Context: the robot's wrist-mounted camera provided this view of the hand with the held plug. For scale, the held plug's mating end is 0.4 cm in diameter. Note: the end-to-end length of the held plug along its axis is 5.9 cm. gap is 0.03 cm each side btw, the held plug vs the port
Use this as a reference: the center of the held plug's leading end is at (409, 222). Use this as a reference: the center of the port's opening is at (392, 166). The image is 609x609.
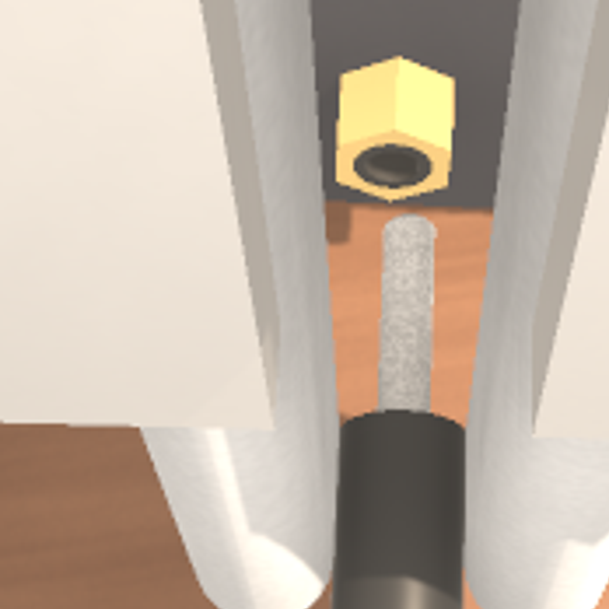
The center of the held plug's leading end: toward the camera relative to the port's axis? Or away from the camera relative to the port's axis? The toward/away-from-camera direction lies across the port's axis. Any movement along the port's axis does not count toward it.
Toward

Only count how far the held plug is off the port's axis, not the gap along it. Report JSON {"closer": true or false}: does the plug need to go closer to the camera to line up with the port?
{"closer": false}

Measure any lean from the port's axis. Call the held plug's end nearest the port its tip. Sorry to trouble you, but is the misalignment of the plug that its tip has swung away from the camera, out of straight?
No

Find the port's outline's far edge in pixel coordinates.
(392, 181)

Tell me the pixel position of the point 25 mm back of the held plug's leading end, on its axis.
(399, 522)

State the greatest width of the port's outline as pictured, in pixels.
54 px

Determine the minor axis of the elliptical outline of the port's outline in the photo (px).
30 px

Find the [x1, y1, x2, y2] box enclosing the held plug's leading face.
[392, 213, 427, 230]

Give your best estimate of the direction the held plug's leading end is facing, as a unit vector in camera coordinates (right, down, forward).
[0.06, -0.93, 0.36]

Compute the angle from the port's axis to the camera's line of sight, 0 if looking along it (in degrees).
57°

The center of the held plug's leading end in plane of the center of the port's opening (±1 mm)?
No

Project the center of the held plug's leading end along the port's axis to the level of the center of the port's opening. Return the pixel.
(413, 141)

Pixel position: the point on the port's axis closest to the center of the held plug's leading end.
(388, 245)
